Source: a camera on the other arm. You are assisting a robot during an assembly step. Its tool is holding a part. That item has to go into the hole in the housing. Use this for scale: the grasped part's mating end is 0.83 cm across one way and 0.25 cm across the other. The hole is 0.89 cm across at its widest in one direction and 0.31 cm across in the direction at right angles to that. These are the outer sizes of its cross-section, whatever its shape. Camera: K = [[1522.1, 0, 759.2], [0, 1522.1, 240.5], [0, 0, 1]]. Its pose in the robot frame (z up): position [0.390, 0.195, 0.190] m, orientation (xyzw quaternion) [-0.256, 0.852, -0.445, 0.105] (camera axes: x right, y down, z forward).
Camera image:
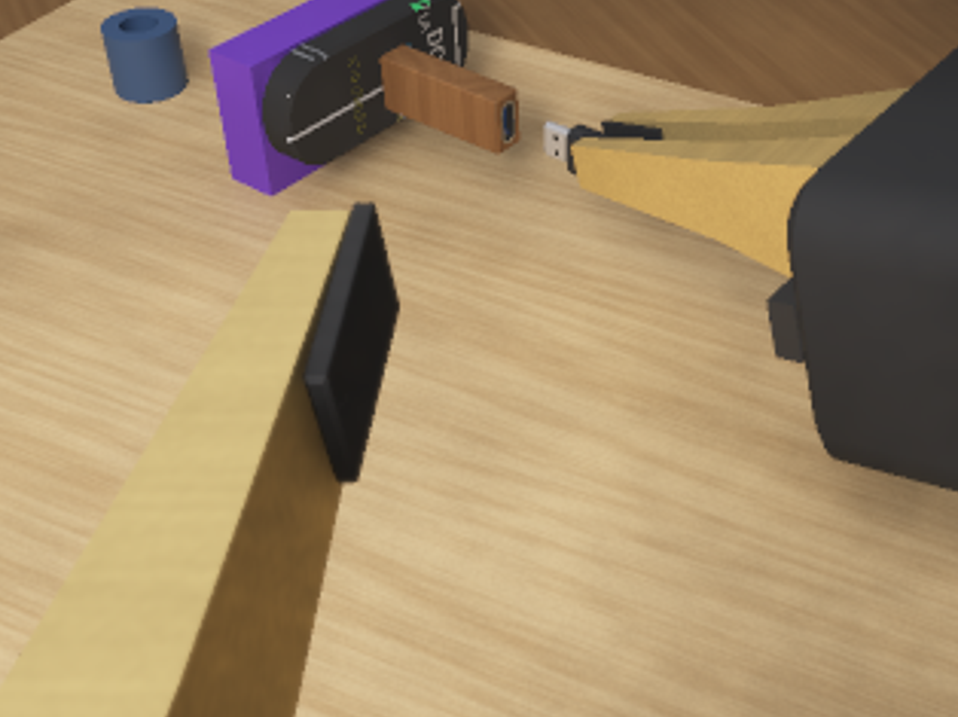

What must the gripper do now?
It's lined up and straight, so slide it straight in.
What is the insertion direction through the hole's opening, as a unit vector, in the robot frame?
[1.00, 0.00, 0.00]
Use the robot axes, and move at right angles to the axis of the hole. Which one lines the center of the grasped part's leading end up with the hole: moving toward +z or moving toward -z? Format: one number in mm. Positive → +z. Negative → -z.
0.0
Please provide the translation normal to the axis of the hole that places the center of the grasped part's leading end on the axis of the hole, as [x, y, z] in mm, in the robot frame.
[0.0, 0.0, 0.0]
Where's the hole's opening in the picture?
x=508, y=122
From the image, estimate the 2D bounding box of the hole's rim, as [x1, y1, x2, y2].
[503, 103, 513, 140]
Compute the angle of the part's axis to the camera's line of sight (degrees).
57 deg
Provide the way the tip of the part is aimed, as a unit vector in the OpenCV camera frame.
[-0.85, -0.34, 0.41]
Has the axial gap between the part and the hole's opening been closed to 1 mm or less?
No
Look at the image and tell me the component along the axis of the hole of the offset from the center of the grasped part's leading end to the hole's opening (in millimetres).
10.7 mm
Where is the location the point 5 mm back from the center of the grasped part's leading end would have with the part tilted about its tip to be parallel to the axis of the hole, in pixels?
x=566, y=145
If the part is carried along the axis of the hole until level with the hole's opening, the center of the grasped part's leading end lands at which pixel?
x=508, y=122
